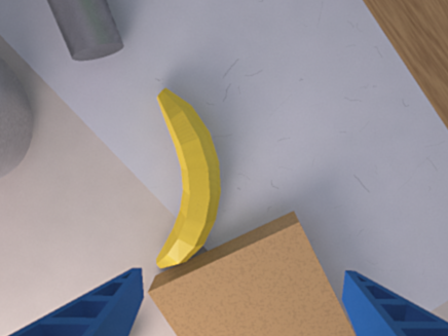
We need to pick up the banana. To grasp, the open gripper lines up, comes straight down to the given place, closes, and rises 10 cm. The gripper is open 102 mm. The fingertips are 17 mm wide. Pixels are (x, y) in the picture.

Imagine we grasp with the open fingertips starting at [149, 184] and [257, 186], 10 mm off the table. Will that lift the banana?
Yes.
